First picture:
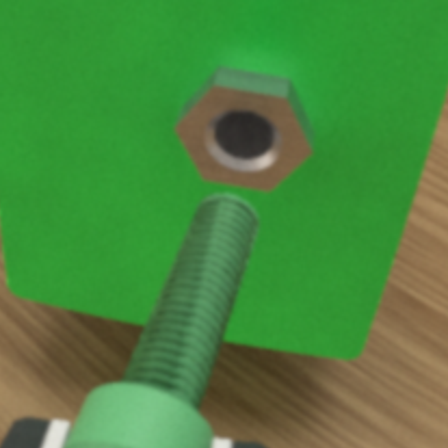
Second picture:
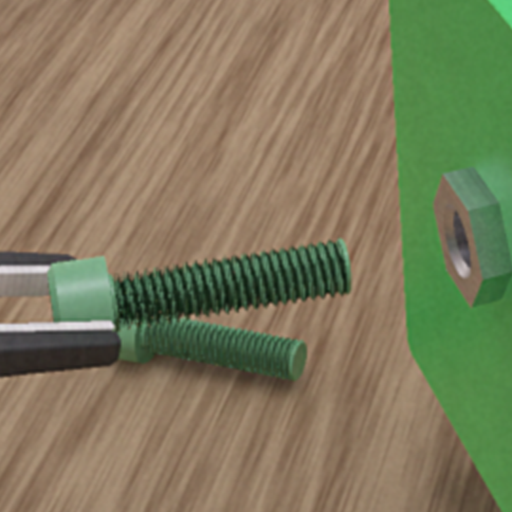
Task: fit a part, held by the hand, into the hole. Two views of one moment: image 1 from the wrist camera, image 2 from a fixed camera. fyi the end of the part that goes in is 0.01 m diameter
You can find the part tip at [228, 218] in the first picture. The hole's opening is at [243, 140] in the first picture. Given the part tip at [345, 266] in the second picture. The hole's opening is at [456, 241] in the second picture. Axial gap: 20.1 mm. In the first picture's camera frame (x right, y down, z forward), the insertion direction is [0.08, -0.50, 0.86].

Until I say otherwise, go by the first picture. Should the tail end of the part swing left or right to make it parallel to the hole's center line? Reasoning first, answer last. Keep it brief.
Tip at [228, 218]
30 mm back along its center line: [170, 370]
If it were straight, that would be at [193, 381]
The difference has a component of 24.6 px left
At about 8.25 px/mm, that's 24.6 / 8.25 = 3.0 mm
Its tail end leans asin(3.0 / 30) = 6° that way, so its tip points right
So: right

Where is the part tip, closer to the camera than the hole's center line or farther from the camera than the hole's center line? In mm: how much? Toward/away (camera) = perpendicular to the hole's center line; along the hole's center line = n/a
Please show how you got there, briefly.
The first picture: tip at [228, 218], hole at [243, 140]
The second picture: tip at [345, 266], hole at [456, 241]
Let g be the gap along the axis, d the offset away from the first picture's camera, and s the offset to the right in the first picture
s ≈ 0.4 mm
In the first picture it looks 11.7 mm out along the axis: 0.62 g + 0.78 d = 11.7
In the second picture it looks 19.1 mm out along the axis: 0.96 g + 0.18 d - 0.21 s = 19.1
Solving: g = 20.2 mm, d = -1.0 mm
So: closer, 1.0 mm

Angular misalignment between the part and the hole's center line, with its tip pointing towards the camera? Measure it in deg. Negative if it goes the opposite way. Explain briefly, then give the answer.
If it were straight, the part would be seen about 44° from end-on
It's seen about 42° from end-on
Its tail end leans 44 - 42 = 2° closer to the camera, so its tip points farther from the camera
So: -2

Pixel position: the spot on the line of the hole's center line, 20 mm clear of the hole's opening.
[224, 221]

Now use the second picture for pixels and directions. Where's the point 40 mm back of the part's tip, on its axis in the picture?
[103, 304]

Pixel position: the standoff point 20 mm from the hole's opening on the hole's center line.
[346, 269]

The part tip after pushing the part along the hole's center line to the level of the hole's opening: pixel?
[457, 237]

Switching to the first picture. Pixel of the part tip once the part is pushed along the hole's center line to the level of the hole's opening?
[246, 136]
